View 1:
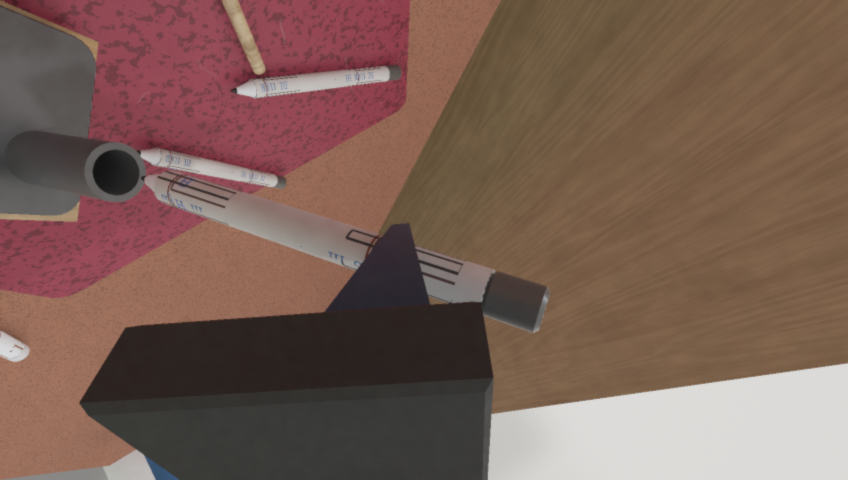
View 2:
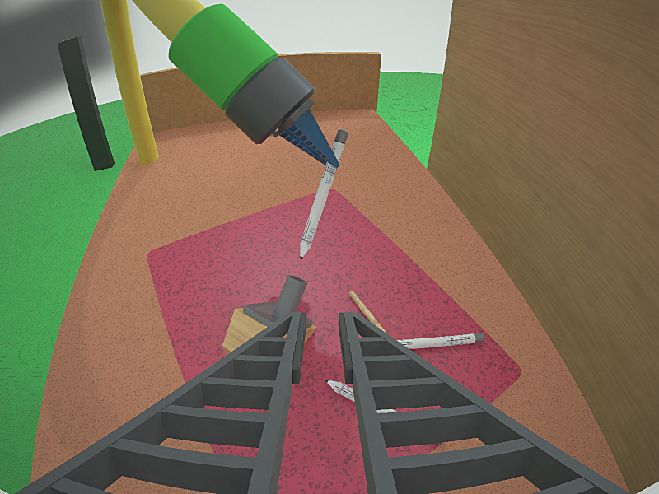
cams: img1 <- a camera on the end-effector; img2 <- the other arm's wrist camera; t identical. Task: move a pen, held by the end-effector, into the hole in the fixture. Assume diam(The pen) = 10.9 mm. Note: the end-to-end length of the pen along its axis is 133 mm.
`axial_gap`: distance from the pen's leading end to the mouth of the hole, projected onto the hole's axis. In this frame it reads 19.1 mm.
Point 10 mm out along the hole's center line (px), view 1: (136, 176)
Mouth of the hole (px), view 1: (117, 172)
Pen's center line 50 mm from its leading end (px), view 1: (258, 216)
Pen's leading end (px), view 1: (142, 177)
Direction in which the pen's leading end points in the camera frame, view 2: [-0.32, 0.94, 0.16]
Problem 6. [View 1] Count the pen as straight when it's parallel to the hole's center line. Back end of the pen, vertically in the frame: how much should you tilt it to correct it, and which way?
6°, up
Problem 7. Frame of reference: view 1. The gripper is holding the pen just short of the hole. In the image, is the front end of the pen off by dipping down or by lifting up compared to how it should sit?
up
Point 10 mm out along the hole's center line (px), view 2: (301, 269)
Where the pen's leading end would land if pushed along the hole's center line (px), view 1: (103, 170)
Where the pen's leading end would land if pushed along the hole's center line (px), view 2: (293, 277)
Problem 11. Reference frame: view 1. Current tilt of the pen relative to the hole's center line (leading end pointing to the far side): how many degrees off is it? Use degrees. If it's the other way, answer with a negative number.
+1
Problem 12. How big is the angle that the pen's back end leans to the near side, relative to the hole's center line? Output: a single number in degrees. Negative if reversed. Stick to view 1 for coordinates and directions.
+1
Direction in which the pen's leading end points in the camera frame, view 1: [-0.90, -0.27, 0.34]
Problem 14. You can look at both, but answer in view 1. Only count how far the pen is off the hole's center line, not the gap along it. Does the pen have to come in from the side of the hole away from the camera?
No
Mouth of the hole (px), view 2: (297, 279)
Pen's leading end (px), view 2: (300, 259)
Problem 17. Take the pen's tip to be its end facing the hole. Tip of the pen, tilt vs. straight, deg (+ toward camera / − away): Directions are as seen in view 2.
-5°
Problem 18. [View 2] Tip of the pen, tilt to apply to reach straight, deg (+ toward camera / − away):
5°
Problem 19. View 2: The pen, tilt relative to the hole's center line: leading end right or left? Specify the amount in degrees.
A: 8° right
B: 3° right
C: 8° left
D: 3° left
B
